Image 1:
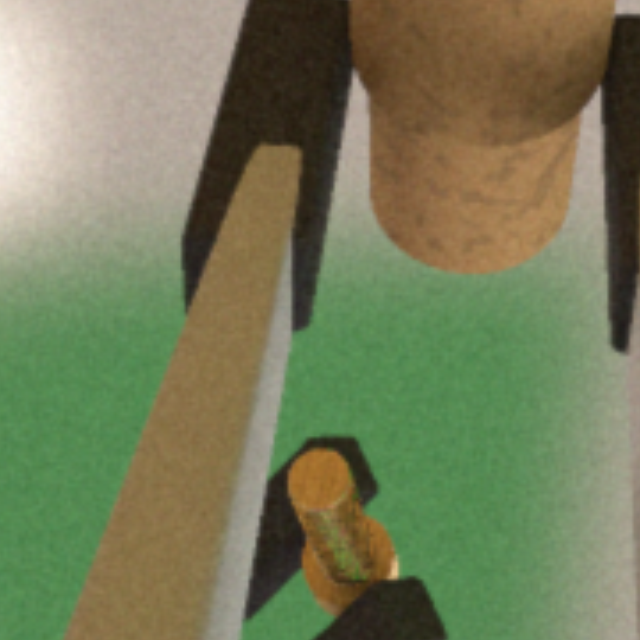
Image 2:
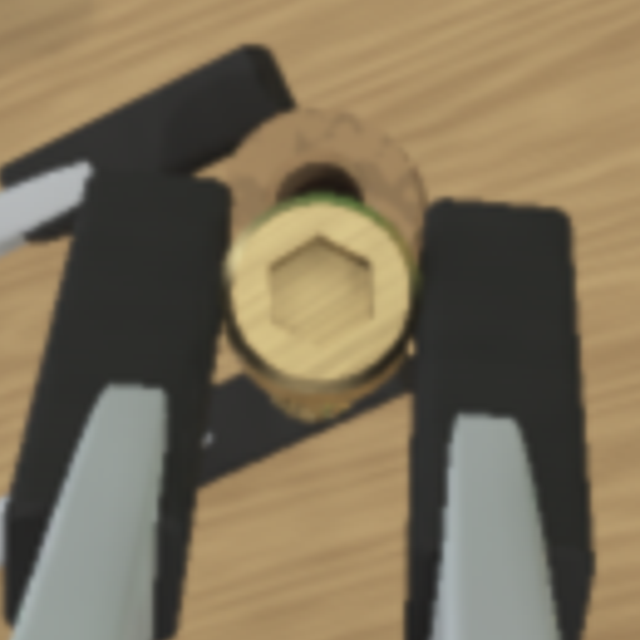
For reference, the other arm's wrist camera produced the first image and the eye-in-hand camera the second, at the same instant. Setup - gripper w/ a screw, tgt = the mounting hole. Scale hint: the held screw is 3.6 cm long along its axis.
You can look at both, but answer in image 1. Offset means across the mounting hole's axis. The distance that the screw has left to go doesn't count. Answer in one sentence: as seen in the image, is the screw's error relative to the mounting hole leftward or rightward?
Its error is leftward.

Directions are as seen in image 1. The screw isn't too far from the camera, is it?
No, it isn't.

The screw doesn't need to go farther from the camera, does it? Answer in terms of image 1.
Yes, it does.

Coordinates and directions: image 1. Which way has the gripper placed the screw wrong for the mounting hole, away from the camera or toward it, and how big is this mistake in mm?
Toward the camera, 3.9 mm.

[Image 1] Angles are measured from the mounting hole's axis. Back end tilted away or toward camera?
away

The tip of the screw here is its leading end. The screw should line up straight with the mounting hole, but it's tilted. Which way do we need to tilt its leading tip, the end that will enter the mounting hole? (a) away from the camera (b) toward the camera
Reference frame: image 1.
a

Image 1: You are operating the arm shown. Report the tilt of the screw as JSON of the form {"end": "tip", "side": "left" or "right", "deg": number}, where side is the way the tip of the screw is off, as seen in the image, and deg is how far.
{"end": "tip", "side": "left", "deg": 6}

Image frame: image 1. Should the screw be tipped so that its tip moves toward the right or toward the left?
Its tip should move toward the right.
